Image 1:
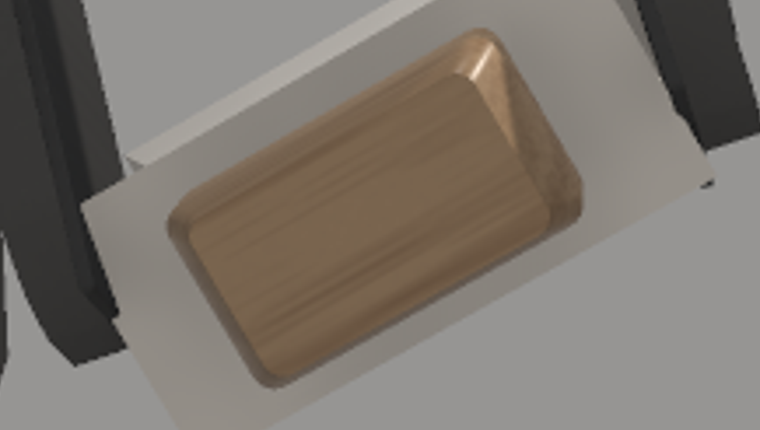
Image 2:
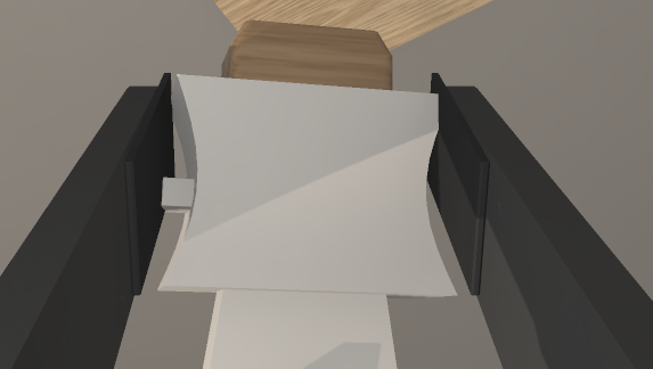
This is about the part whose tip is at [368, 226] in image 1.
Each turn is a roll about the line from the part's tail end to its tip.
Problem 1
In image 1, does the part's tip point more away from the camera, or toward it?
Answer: Toward

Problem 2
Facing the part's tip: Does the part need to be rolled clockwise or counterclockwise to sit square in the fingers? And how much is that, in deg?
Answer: Clockwise, 11°

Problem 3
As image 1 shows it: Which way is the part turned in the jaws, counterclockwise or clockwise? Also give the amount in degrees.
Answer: Counterclockwise, 11°
